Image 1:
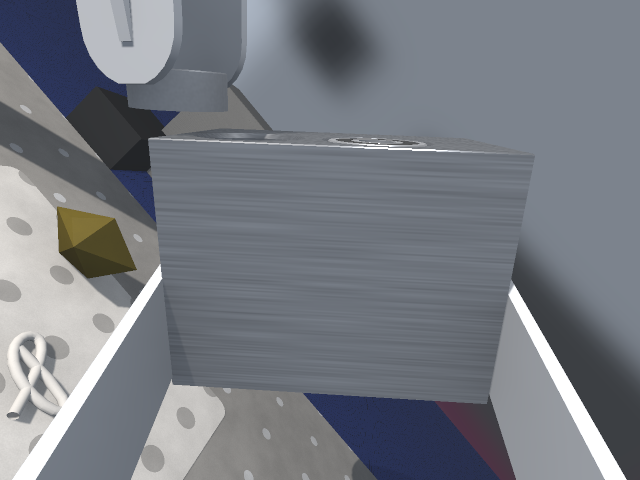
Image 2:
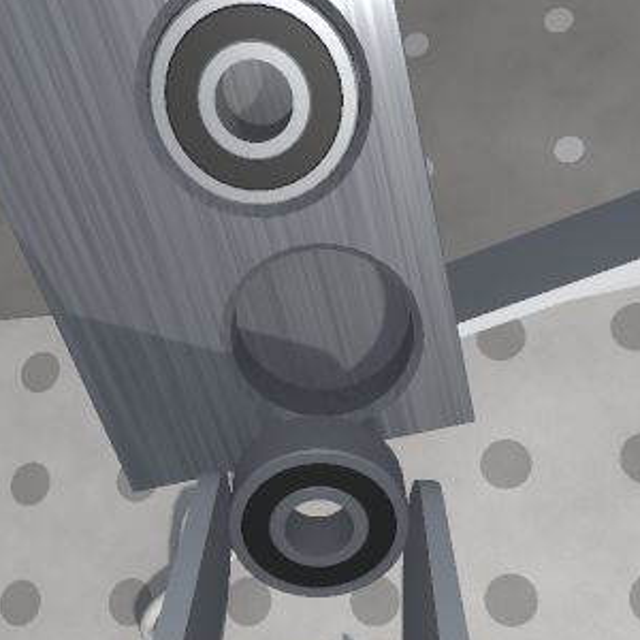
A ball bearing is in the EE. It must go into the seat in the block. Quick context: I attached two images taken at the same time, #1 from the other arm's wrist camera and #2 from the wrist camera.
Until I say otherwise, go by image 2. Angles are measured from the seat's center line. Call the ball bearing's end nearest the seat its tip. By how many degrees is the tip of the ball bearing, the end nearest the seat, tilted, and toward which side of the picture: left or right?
2° to the left

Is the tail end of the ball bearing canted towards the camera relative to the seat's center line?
Yes

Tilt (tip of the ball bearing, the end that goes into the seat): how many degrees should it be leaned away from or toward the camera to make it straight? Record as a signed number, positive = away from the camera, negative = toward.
-2°

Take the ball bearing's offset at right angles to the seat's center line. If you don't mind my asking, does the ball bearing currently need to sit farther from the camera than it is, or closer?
closer

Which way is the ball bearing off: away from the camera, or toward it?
away

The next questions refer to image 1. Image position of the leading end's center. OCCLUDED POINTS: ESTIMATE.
(180,108)

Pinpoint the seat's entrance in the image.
(250,136)

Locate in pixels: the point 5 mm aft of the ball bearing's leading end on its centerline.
(178,86)

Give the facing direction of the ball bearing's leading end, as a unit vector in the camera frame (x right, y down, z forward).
[-0.06, 0.93, 0.35]

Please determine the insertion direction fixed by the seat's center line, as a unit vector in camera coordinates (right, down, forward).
[-0.04, 0.95, 0.32]

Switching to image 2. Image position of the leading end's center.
(318,490)

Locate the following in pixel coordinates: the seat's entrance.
(322,341)

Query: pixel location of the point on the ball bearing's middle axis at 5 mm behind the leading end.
(318,511)

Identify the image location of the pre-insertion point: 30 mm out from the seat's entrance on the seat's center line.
(317,477)

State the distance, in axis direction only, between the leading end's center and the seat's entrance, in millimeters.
6

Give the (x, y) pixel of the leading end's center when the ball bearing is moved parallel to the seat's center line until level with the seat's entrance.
(318,466)

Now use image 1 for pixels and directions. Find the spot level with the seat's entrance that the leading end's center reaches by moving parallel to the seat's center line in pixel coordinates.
(181,132)

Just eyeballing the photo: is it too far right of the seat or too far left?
It's too far left.

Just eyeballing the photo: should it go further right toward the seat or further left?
It should go further right.
